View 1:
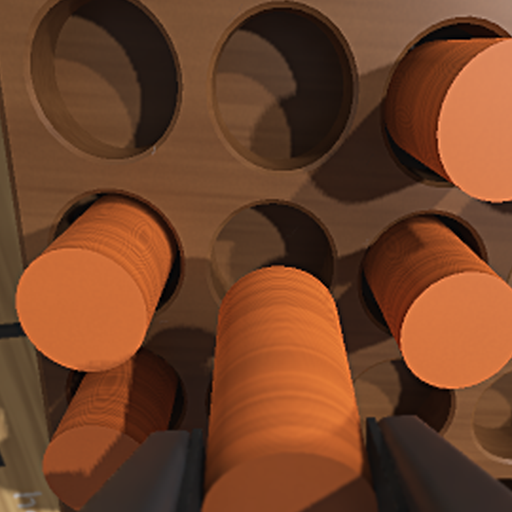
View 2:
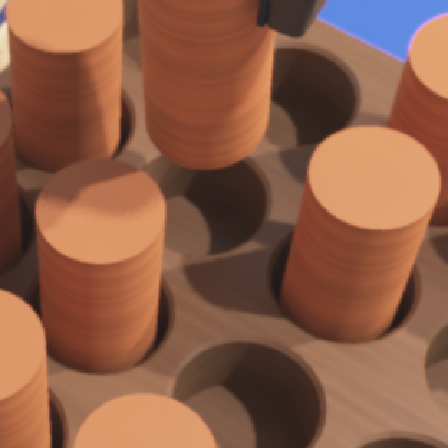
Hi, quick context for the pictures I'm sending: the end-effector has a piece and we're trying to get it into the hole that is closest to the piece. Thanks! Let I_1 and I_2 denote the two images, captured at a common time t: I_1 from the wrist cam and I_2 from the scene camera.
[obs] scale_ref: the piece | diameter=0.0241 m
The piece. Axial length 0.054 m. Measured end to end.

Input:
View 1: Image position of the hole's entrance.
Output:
(272, 269)
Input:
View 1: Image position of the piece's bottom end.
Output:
(278, 323)
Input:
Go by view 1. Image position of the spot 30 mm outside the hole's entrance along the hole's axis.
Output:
(275, 314)
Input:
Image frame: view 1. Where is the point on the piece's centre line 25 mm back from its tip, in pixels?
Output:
(282, 395)
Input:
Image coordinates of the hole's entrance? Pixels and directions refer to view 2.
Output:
(199, 196)
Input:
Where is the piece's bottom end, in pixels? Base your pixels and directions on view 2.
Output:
(206, 117)
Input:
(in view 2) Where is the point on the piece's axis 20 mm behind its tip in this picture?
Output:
(206, 56)
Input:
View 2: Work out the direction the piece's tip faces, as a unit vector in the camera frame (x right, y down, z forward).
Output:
[0.14, 0.39, 0.91]
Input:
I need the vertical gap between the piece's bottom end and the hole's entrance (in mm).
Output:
29
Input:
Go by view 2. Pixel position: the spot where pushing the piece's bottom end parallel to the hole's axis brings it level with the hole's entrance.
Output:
(195, 204)
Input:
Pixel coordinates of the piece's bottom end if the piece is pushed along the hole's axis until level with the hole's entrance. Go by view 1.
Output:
(274, 279)
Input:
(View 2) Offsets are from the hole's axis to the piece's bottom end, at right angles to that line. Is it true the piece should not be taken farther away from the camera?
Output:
No
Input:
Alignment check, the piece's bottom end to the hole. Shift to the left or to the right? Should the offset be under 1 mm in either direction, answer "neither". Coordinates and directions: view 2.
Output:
neither
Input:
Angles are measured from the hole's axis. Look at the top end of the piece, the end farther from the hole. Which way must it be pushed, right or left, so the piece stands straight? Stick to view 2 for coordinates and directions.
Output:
Right
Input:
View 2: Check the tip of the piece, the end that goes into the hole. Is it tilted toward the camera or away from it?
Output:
Away from it
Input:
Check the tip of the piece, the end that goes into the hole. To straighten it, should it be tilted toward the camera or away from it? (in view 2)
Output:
Toward the camera
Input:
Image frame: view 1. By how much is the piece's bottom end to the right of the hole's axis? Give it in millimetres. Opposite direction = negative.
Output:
0
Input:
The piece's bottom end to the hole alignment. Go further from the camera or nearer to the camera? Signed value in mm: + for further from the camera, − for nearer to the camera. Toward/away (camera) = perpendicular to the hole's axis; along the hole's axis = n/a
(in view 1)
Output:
-2
